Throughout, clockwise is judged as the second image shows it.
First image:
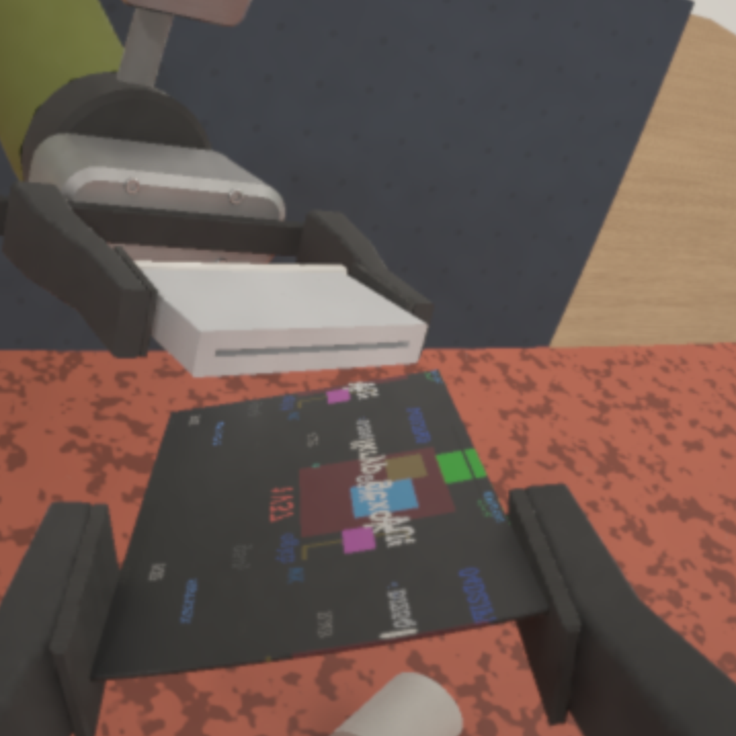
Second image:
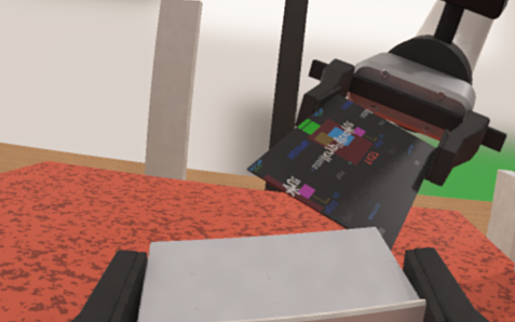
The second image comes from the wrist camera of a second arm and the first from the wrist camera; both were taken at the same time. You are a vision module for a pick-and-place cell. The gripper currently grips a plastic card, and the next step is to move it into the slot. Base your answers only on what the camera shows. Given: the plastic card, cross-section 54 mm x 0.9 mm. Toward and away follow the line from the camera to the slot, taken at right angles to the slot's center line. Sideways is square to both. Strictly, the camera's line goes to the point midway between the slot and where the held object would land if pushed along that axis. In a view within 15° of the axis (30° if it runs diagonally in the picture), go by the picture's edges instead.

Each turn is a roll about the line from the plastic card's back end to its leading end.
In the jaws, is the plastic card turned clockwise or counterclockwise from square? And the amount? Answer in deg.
8 degrees clockwise
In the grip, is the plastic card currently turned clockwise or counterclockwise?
clockwise
